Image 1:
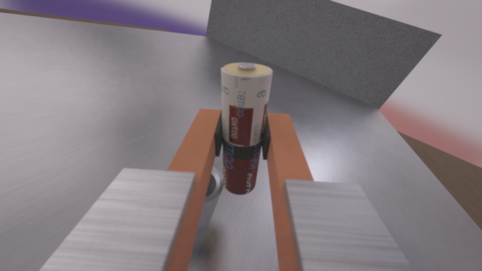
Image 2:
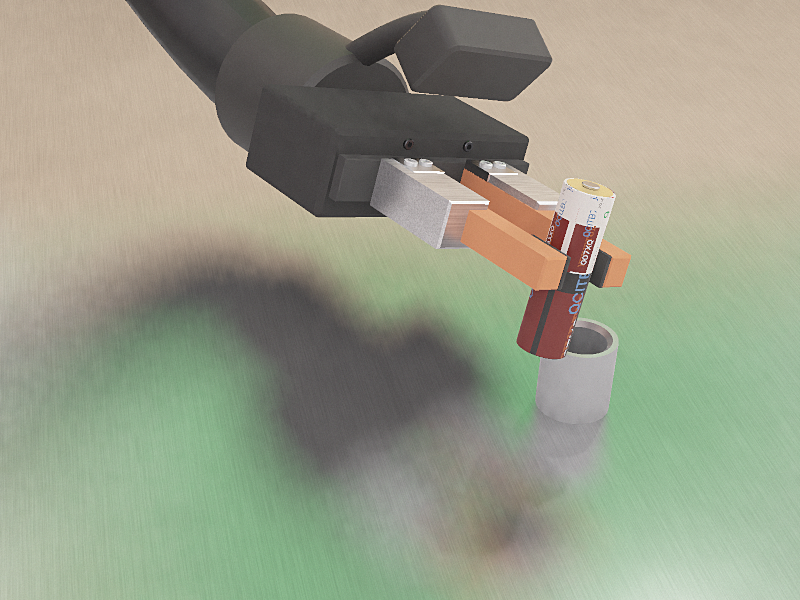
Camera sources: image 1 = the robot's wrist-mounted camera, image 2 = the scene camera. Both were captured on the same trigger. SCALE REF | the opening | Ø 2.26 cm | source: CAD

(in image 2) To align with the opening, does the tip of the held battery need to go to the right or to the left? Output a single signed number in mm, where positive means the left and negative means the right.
-16
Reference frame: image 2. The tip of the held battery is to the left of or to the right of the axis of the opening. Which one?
Left
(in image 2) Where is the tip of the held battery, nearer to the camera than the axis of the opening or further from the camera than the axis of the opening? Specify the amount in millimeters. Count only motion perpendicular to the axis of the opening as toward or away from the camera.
Nearer, 20 mm
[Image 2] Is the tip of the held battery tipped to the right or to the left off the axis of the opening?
Left
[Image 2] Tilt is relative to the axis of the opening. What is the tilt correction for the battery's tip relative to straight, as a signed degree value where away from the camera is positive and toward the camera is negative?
+12°
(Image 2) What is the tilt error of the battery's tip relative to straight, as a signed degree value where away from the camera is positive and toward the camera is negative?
-12°
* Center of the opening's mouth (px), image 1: [199, 180]
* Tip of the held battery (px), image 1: [239, 181]
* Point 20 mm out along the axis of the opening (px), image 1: [205, 157]
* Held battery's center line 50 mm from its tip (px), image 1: [244, 112]
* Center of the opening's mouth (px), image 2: [581, 337]
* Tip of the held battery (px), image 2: [540, 348]
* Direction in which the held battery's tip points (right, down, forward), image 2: [-0.24, 0.91, 0.35]
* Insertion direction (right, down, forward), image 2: [-0.06, 0.86, 0.52]
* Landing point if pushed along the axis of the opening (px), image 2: [539, 357]
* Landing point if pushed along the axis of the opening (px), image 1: [237, 185]
